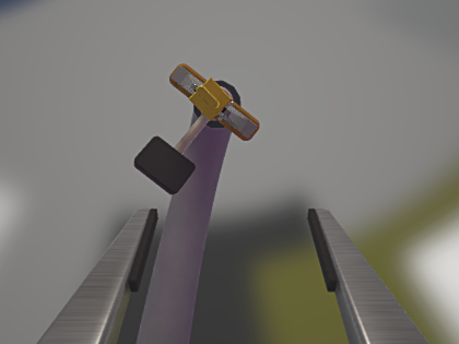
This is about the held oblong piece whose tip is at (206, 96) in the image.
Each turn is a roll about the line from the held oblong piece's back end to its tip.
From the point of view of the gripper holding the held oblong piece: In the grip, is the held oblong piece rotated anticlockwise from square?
yes
